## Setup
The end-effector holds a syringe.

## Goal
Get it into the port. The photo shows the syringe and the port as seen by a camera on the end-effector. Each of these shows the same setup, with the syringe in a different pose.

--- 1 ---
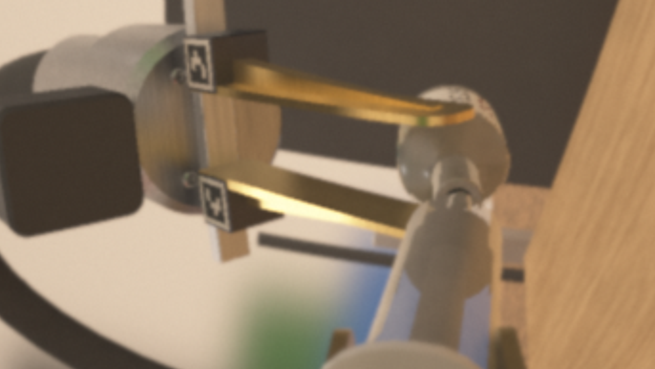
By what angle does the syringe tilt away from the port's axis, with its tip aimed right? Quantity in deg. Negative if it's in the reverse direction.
6
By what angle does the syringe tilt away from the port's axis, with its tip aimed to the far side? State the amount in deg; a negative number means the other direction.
1

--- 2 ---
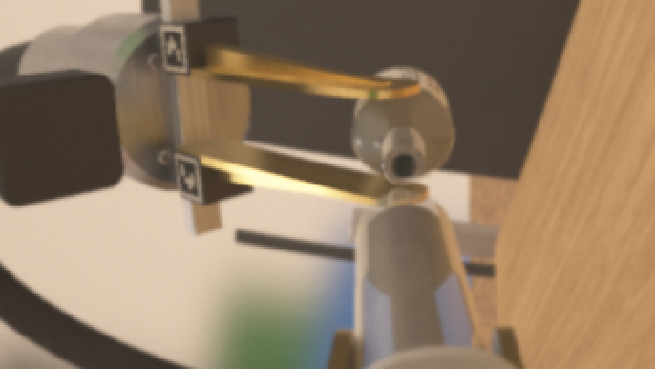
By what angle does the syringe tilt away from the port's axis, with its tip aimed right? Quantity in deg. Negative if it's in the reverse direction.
-2
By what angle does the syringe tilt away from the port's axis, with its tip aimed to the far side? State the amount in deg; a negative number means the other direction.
0
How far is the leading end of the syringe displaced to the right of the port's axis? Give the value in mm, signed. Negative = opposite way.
-1.1

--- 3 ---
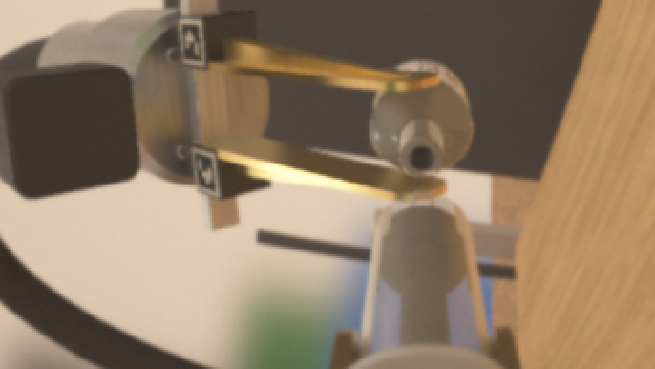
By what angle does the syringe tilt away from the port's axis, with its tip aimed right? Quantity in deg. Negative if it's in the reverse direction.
0
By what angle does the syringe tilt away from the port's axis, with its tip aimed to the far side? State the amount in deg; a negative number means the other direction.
0
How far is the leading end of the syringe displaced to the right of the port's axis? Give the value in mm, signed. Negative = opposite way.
0.0
